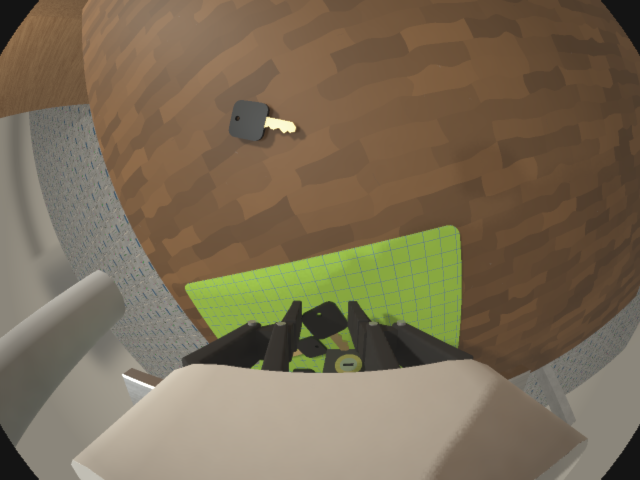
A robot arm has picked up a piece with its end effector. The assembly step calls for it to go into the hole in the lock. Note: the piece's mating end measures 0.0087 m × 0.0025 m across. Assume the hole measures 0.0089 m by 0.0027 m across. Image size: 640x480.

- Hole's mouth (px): [348, 364]
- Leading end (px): [347, 349]
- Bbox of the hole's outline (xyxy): [343, 363, 353, 365]
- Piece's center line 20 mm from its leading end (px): [335, 334]
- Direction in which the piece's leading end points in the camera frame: [0.51, 0.81, 0.30]
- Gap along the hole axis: 16.5 mm
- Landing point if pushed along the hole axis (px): [348, 360]
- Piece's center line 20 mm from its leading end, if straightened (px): [344, 332]

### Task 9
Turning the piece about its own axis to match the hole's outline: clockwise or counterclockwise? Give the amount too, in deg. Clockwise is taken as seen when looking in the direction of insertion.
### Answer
Hard to tell from this view: probably between 18° clockwise and 12° counterclockwise. I'd look again from closer, or from another side.

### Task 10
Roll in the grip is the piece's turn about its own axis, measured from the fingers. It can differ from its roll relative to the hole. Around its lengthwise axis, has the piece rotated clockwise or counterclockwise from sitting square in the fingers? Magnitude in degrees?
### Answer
Unclear from this view: somewhere between 4° clockwise and 25° counterclockwise. I'd look again from closer, or from another side.

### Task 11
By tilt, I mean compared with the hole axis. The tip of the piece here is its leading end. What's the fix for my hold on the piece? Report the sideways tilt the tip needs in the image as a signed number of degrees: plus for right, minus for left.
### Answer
-22°

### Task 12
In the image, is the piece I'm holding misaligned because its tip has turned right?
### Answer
Yes

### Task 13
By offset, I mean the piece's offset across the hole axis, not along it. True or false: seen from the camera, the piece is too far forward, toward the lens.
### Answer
False

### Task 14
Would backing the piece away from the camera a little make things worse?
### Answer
Yes
